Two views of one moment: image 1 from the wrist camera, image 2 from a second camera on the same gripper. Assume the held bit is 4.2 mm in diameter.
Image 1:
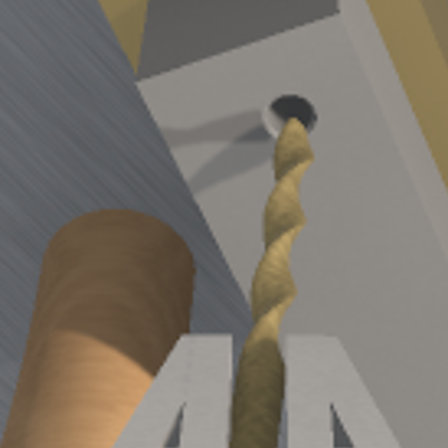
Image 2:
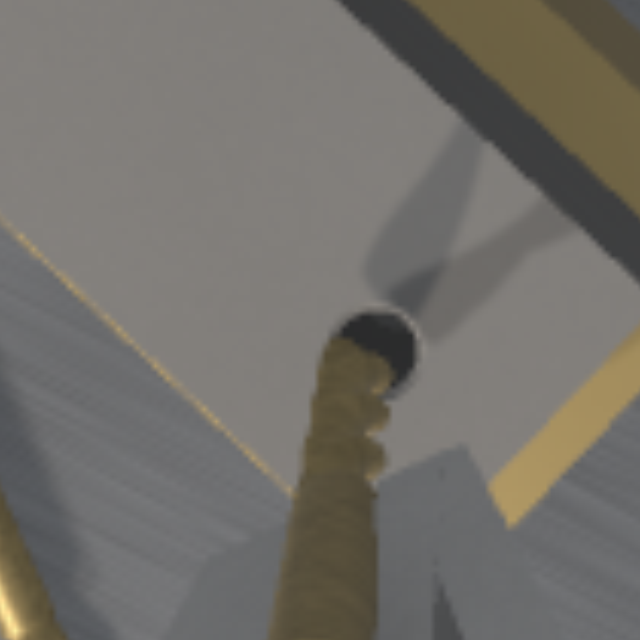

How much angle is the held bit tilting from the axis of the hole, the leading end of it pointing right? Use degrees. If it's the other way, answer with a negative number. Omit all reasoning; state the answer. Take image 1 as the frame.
5

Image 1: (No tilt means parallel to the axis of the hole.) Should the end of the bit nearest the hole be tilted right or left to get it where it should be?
left

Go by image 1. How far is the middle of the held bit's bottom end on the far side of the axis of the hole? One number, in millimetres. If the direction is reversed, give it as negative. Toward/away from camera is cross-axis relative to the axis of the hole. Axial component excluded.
0.3
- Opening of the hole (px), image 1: (289, 117)
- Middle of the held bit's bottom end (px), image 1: (297, 134)
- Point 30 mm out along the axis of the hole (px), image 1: (288, 303)
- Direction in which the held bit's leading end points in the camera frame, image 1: [0.10, -0.47, 0.88]
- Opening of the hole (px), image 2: (376, 352)
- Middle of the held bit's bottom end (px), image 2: (356, 365)
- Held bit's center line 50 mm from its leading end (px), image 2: (326, 601)
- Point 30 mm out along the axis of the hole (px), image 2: (319, 500)
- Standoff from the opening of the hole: 2.7 mm
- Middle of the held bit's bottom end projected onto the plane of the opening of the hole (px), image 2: (360, 354)
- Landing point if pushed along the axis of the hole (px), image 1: (297, 119)

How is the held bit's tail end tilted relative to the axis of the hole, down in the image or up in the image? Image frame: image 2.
Up

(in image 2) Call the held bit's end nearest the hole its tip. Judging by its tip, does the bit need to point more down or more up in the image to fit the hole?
up
